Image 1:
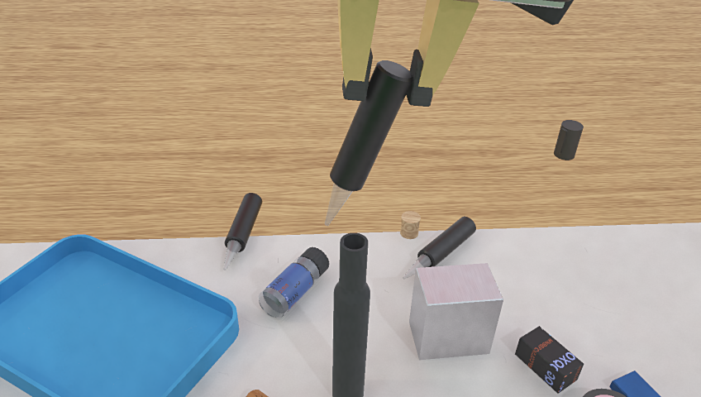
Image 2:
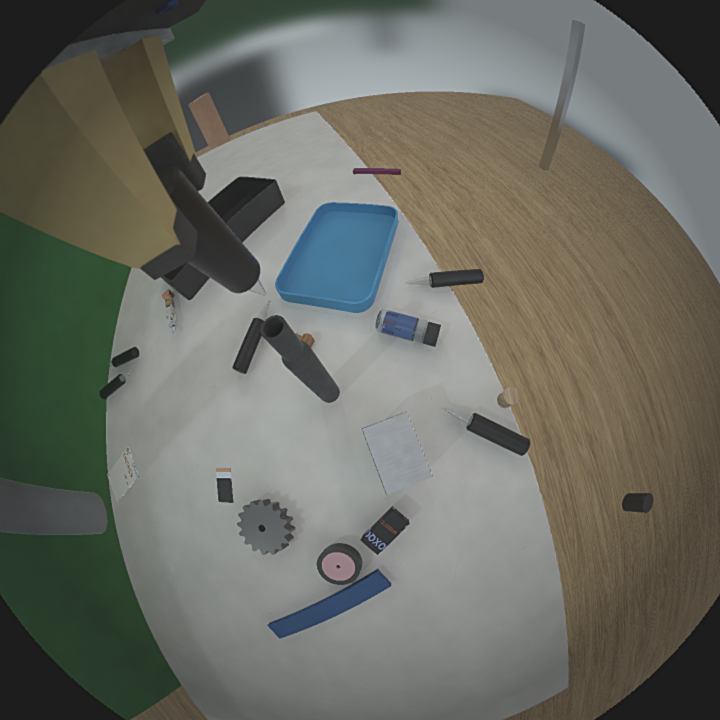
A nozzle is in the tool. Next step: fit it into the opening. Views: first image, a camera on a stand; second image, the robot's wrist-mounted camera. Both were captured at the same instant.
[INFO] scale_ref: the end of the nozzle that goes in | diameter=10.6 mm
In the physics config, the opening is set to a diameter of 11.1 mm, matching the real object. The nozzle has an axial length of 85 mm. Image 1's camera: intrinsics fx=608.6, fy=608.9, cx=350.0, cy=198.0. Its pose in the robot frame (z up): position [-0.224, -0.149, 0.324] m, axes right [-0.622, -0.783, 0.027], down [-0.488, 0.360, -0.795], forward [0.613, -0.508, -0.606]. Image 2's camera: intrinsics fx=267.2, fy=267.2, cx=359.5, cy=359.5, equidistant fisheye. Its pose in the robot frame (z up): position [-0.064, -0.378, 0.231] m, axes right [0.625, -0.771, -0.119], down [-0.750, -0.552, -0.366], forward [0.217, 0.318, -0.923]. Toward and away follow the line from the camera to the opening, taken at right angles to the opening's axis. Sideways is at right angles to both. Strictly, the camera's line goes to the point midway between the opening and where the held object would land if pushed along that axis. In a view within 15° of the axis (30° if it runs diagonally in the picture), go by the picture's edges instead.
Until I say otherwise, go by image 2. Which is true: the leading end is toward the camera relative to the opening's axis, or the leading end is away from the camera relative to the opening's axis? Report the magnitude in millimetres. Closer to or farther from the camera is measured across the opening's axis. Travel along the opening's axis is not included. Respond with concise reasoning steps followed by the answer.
Image 2: leading end at (264,293), opening at (273,327)
Image 1: leading end at (326,224), opening at (354,241)
Let g be the gap along the axis, d the offset away from image 2's camera, and s the offset to the right in image 2
s ≈ 6.7 mm
In image 2 it looks 15.7 mm out along the axis: 0.62 g + 0.79 d - 0.03 s = 15.7
In image 1 it looks 7.8 mm out along the axis: 0.75 g - 0.32 d + 0.58 s = 7.8
Solving: g = 10.3 mm, d = 12.0 mm
Answer: 12.0 mm away
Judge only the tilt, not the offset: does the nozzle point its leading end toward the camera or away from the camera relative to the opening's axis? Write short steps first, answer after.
If it were straight, the nozzle would be seen about 45° from end-on
It's seen about 27° from end-on
Its top leans 45 - 27 = 18° toward the camera, so its leading end points away from the camera
Answer: away
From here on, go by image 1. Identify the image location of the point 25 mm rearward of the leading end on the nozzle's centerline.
(344,184)
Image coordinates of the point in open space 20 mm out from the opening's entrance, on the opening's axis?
(355,210)
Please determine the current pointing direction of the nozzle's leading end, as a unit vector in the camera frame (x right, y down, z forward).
[-0.36, 0.77, 0.53]
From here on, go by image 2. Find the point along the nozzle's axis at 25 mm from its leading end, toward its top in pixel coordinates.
(244,276)
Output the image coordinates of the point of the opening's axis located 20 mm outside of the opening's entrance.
(255,305)
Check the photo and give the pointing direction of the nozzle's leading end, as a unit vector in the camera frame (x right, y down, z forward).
[0.00, 0.06, 1.00]
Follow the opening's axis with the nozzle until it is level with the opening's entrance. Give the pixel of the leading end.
(272,305)
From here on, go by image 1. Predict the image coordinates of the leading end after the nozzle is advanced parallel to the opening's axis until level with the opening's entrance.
(326,240)
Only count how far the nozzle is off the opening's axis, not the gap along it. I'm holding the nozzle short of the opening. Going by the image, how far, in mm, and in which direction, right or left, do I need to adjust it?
13.7 mm, right
